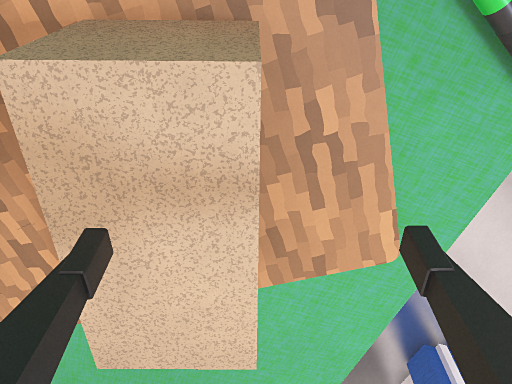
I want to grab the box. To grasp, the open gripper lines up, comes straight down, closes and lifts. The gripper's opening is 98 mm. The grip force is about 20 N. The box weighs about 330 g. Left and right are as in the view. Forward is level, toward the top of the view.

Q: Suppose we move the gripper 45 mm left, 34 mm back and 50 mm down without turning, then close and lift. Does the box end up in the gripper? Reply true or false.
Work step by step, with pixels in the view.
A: Open fingertips: [64, 229] and [262, 228]
Their height above the table: 66 mm
Way in: clear.
The fingers overlap it by 19 mm from their tips.
Width at the pads: 90 mm
Once gripped, the pads press on it head-on.
Weight: about 330 g
Center of mass: [174, 202], 1 mm horizontally from the middle of where it's gripped
The pads can hold that.
Answer: true

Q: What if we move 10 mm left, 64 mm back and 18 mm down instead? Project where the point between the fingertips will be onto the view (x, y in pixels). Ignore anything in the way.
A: [234, 322]
